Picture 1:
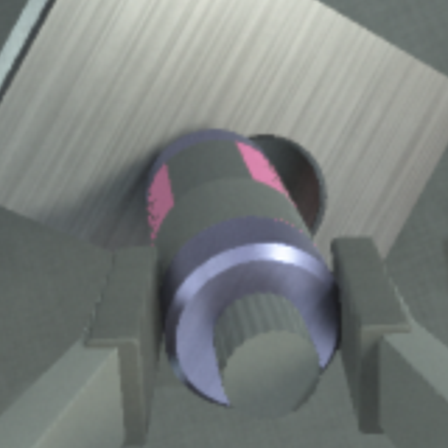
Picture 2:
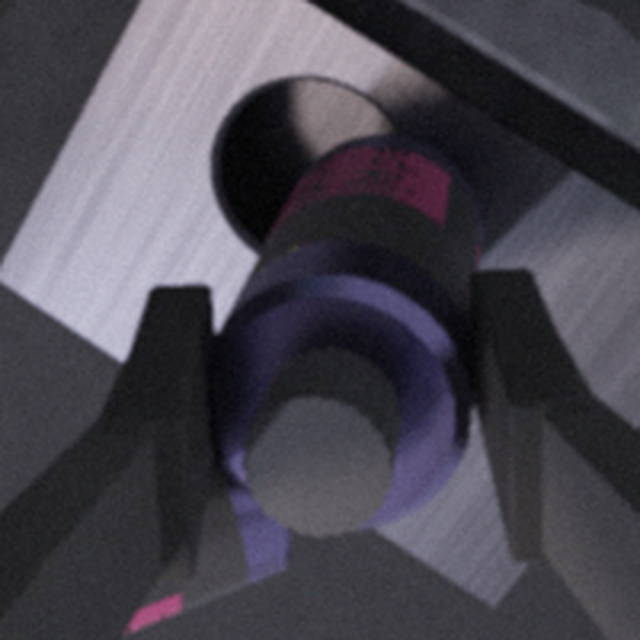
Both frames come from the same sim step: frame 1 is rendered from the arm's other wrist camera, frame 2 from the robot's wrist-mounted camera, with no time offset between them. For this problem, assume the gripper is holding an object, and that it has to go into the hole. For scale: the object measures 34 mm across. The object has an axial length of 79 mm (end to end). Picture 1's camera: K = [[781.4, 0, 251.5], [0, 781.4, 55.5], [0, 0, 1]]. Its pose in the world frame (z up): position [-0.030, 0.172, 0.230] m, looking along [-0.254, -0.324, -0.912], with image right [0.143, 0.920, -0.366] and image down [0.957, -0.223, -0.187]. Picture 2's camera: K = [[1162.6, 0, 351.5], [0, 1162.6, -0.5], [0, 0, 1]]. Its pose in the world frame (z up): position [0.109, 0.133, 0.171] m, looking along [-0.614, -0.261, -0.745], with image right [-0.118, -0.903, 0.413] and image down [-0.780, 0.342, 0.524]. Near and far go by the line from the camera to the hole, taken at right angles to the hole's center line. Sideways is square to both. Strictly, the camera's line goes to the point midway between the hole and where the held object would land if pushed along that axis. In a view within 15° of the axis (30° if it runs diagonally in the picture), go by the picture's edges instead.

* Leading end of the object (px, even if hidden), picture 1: [210, 187]
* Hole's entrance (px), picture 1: [259, 204]
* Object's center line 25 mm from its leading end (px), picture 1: [224, 230]
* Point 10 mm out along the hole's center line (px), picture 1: [270, 217]
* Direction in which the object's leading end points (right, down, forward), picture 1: [-0.18, -0.24, 0.95]
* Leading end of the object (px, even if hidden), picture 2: [385, 223]
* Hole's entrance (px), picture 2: [311, 177]
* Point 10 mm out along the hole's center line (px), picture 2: [297, 199]
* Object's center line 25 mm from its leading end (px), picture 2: [370, 277]
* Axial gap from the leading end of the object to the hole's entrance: 0.19 cm
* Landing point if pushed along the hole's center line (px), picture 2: [387, 218]
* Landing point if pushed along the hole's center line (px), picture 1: [208, 185]
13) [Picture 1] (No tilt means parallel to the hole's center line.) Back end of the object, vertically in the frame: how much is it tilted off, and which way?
4°, down
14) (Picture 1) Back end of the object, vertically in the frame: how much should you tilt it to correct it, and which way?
4°, up
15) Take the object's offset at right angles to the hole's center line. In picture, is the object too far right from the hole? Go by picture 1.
No
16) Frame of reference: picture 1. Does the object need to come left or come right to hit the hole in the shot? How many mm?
Right, 14.1 mm
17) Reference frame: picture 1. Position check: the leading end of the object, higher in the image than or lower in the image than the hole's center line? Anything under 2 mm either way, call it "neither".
Higher
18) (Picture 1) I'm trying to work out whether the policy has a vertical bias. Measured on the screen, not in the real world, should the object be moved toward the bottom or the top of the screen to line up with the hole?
Bottom
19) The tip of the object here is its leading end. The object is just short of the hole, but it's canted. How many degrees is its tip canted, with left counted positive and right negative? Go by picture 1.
-5°
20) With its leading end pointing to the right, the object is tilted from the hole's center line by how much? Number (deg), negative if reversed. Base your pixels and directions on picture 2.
-3
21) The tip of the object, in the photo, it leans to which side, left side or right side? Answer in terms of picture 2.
left
